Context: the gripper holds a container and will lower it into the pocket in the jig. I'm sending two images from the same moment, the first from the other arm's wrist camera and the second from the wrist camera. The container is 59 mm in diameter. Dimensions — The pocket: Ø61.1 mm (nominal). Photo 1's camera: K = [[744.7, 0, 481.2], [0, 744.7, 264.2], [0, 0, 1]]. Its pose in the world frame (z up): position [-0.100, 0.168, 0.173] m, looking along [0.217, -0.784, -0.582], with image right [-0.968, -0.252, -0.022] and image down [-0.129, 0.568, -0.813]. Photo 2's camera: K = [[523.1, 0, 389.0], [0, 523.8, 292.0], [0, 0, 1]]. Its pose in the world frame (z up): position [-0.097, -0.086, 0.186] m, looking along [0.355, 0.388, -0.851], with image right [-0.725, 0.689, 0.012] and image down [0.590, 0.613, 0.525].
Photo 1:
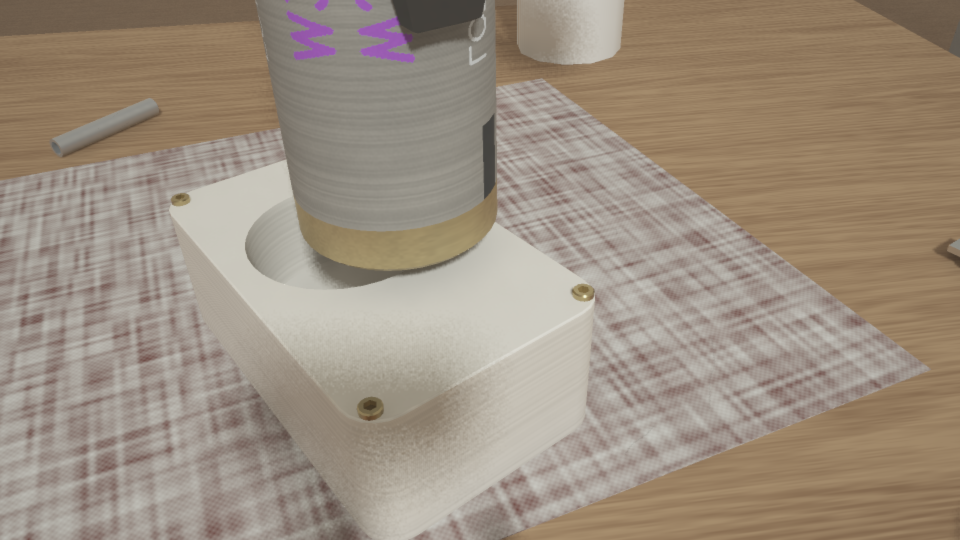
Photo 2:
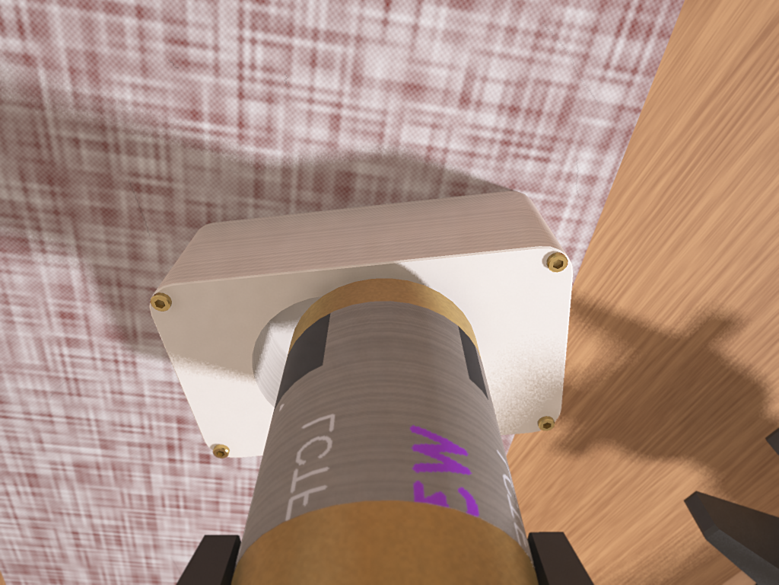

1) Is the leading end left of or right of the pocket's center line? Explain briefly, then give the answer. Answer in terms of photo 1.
Leading end at (399, 217), pocket at (344, 230)
Gap along the axis ≈ 8.1 mm
Pushed straight in, it lands at (402, 239)
Its miss has a component of 56.0 px right
Scale that way ≈ 3.24 px/mm
Offset = 56.0 / 3.24 = 17.3 mm
Final answer: right

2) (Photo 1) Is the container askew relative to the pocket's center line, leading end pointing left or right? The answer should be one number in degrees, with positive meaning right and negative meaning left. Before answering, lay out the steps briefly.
Leading end at (399, 217)
50 mm back along its center line: (383, 55)
If it were straight, that would be at (383, 55)
The difference has a component of 0.0 px right
At about 3.82 px/mm, that's 0.0 / 3.82 = 0.0 mm
Its rear end leans asin(0.0 / 50) = 0° that way
Final answer: 0

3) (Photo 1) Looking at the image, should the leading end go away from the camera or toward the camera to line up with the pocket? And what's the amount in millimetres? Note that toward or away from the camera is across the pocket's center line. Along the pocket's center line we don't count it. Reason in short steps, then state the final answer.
Photo 1: leading end at (399, 217), pocket at (344, 230)
Photo 2: leading end at (383, 355), pocket at (341, 370)
Let g be the gap along the axis, d the offset away from photo 1's camera, and s the offset to the right in photo 1
s ≈ 17.3 mm
In photo 1 it looks 1.6 mm out along the axis: 0.85 g + 0.53 d - 0.02 s = 1.6
In photo 2 it looks 12.9 mm across the axis (right is positive): -0.97 d + 0.24 s = 12.9
Solving: g = 7.9 mm, d = -9.0 mm
Final answer: 9.0 mm away
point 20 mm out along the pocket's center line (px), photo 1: (335, 174)
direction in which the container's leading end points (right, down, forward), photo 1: [0.02, 0.81, 0.58]
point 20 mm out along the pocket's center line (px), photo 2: (337, 412)
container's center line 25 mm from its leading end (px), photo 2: (384, 411)
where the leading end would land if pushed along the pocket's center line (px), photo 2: (383, 339)
